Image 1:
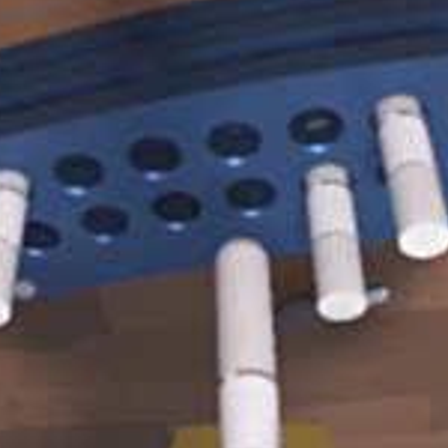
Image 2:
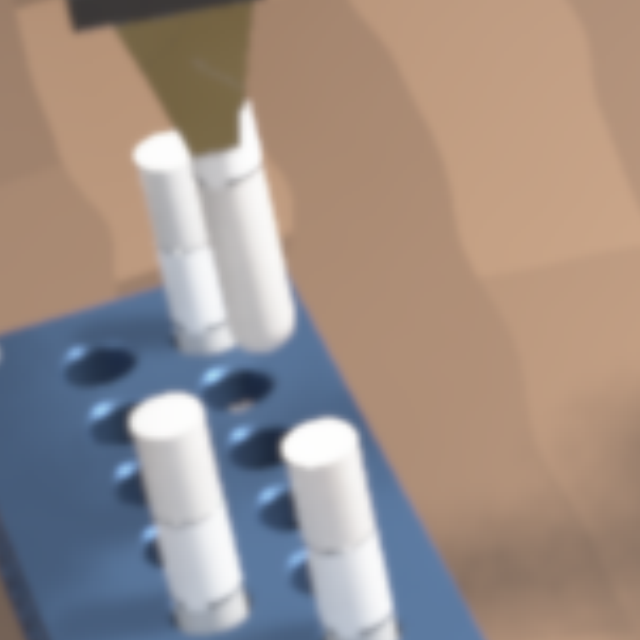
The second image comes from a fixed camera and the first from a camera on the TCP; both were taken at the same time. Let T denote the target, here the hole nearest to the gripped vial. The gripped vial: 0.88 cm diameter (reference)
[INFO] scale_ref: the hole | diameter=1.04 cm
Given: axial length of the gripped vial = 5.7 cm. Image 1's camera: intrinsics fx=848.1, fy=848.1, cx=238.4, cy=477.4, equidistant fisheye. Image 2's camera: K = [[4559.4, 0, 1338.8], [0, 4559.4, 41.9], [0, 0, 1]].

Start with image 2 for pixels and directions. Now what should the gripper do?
It's lined up and straight, so push it straight in.
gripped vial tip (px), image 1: (240, 245)
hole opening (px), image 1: (234, 143)
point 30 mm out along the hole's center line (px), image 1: (239, 260)
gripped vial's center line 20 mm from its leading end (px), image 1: (245, 339)
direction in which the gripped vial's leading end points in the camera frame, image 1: [-0.04, -0.91, 0.41]
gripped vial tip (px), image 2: (265, 345)
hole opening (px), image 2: (295, 505)
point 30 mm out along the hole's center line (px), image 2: (256, 326)
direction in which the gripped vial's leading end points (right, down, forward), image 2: [0.06, 0.85, 0.53]
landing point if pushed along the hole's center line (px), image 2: (300, 506)
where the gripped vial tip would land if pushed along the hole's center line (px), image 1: (236, 140)
